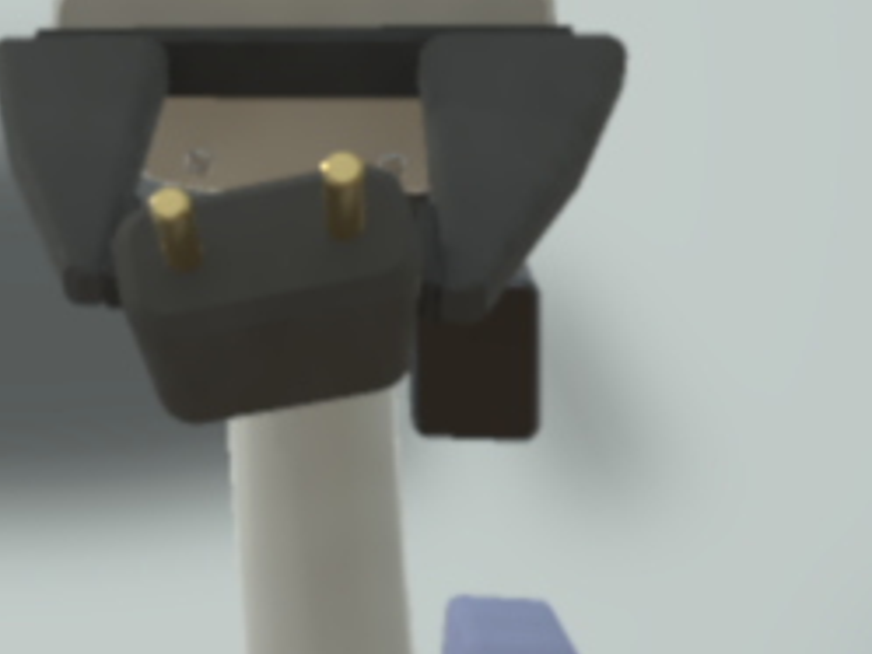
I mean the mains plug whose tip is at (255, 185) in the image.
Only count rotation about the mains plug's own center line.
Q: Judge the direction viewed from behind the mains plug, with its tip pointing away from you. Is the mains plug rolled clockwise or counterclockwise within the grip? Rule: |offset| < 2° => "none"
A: clockwise
